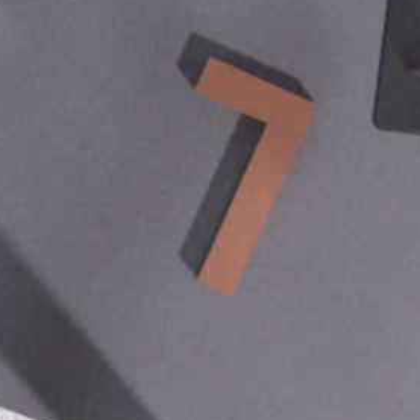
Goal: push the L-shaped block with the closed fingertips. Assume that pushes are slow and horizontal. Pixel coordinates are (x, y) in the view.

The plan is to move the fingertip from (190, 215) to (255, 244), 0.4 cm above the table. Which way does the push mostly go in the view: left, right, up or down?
right

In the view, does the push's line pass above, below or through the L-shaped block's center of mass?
Below it

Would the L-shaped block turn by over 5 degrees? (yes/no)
yes
